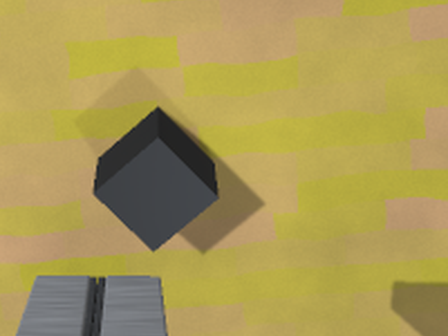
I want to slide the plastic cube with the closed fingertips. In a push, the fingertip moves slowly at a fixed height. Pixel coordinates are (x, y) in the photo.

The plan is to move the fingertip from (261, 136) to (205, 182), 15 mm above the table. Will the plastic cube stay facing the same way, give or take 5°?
No
